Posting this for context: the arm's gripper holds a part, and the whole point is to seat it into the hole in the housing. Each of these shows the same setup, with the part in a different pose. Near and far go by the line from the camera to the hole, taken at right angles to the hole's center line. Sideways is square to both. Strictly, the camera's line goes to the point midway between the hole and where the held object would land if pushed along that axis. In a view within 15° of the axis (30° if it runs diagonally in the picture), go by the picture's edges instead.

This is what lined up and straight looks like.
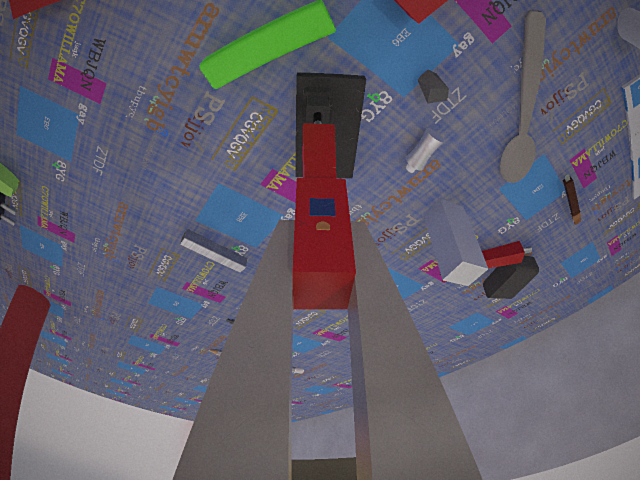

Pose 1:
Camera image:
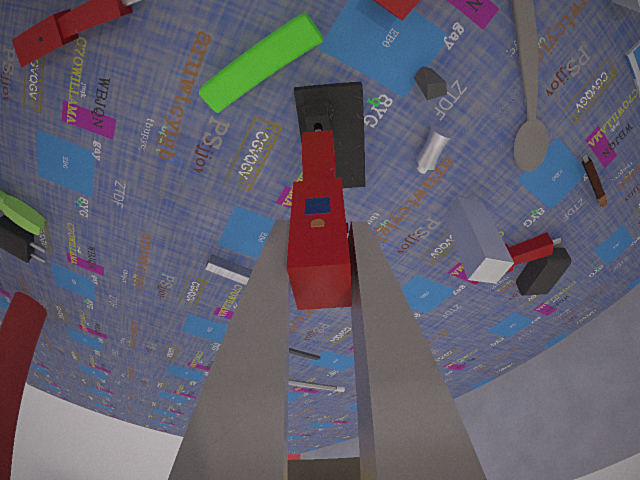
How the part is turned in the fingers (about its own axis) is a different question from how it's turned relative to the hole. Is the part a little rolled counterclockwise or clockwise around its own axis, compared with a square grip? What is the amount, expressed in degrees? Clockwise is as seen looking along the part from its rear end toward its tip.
counterclockwise, 8°
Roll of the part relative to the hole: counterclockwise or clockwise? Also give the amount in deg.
0°
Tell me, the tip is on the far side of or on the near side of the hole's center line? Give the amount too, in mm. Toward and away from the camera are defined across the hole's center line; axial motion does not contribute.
0.0 mm
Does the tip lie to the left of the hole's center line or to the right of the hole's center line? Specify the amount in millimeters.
right, 0.1 mm
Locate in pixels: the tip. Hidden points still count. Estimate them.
[318, 135]
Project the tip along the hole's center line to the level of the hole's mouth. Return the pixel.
[318, 129]
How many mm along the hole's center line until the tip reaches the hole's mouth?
6.4 mm

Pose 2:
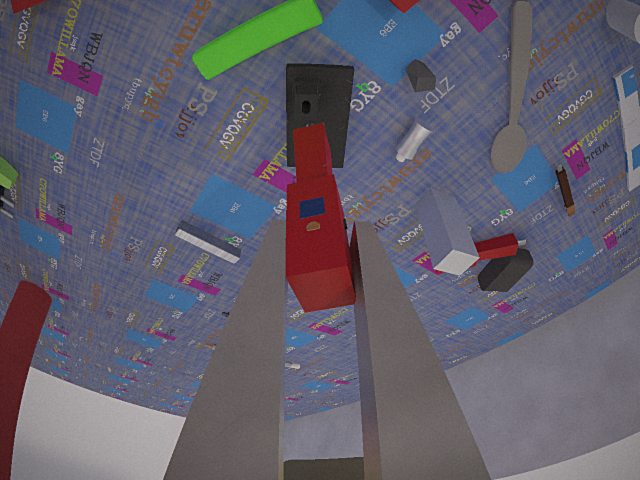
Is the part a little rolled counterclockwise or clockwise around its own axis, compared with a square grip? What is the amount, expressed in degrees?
counterclockwise, 16°
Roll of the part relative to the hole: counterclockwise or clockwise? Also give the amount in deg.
counterclockwise, 16°
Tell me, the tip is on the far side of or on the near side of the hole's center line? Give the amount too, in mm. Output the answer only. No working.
far side, 4.1 mm
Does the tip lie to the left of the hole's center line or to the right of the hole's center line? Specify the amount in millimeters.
right, 2.7 mm
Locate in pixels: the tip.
[311, 129]
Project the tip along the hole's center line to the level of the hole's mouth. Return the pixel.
[311, 115]
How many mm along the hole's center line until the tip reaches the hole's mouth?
14.6 mm

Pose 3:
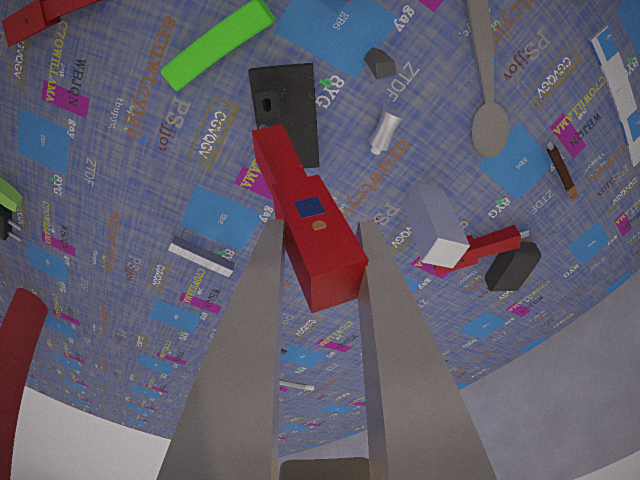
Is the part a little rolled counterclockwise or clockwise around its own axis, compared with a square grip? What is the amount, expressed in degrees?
counterclockwise, 2°
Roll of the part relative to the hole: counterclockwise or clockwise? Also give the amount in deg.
clockwise, 3°
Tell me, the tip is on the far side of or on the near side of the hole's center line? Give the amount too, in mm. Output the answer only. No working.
far side, 3.3 mm
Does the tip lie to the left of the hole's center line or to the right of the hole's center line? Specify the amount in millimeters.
right, 2.0 mm
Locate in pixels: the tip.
[262, 130]
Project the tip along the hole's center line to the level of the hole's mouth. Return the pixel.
[268, 112]
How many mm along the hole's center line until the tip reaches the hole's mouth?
23.7 mm

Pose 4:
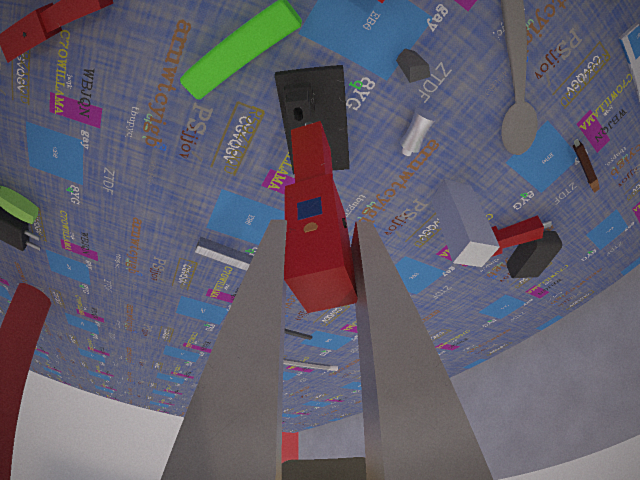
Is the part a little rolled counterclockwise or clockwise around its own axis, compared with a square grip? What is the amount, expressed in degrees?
counterclockwise, 20°
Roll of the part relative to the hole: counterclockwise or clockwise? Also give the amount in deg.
counterclockwise, 11°
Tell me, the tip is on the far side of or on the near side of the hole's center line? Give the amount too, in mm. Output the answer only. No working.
far side, 1.4 mm
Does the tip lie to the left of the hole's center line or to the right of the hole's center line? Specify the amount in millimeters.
right, 5.9 mm
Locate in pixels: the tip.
[310, 127]
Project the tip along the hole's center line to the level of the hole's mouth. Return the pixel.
[310, 117]
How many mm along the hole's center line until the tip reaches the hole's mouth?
10.6 mm

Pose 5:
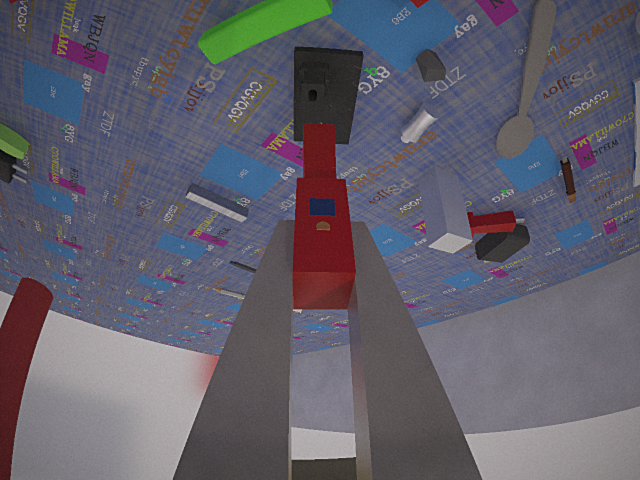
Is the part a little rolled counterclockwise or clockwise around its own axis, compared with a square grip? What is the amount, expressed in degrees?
0°
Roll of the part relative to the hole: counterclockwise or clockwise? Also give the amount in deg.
0°
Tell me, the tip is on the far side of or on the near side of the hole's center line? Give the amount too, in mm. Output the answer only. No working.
far side, 3.3 mm
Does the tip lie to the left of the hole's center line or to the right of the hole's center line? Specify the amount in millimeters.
right, 3.6 mm
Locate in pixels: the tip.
[317, 127]
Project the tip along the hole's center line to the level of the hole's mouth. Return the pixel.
[319, 101]
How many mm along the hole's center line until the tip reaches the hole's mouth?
19.9 mm

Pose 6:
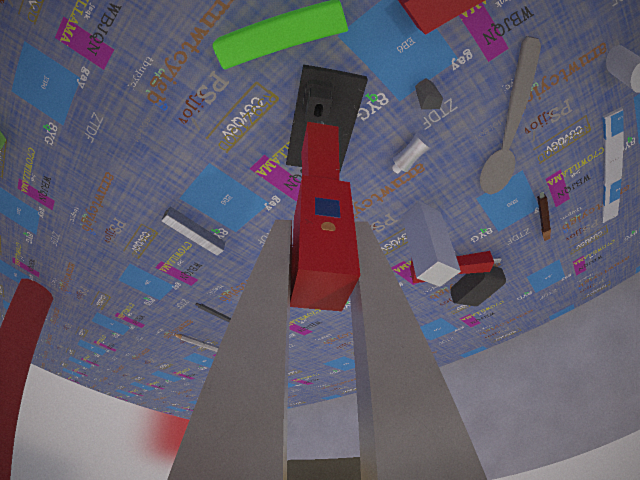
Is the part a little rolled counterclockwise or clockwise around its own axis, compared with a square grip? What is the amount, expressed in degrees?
clockwise, 8°
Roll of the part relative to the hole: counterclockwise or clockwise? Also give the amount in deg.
0°
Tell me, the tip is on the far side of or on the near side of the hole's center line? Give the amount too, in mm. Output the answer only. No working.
near side, 0.1 mm
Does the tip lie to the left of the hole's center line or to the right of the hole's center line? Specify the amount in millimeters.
right, 0.1 mm
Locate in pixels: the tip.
[319, 127]
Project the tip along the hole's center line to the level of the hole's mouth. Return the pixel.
[318, 110]
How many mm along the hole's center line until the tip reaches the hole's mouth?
17.3 mm
